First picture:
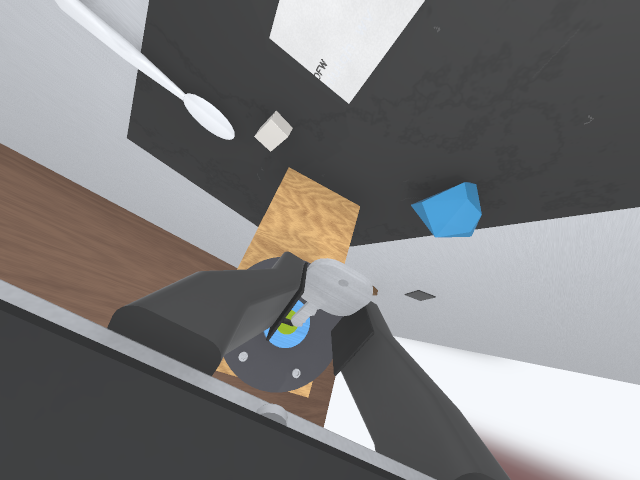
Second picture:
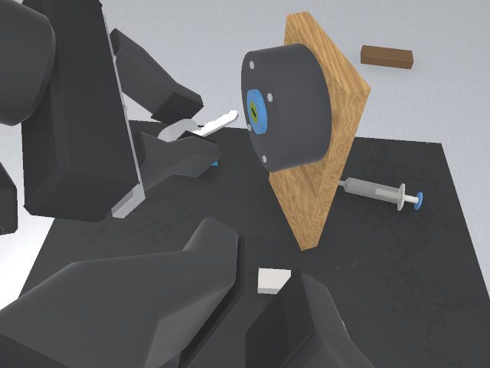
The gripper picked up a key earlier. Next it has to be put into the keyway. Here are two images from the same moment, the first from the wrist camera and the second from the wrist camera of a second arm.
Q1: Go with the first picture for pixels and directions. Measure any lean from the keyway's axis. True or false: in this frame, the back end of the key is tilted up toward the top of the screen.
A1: True
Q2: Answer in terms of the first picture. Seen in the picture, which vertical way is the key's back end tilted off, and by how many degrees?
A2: Up, 20°
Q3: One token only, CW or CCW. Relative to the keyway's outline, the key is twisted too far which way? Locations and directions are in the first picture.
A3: CW
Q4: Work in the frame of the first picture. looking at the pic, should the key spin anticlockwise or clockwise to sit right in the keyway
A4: anticlockwise
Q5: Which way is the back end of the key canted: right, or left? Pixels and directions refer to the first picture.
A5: It's canted right.
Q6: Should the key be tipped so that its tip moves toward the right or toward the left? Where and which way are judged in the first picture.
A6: Its tip should move toward the right.
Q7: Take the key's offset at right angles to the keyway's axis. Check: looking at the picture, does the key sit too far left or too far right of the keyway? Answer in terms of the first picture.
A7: Too far right
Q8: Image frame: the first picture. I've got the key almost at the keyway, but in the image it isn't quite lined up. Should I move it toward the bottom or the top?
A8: top
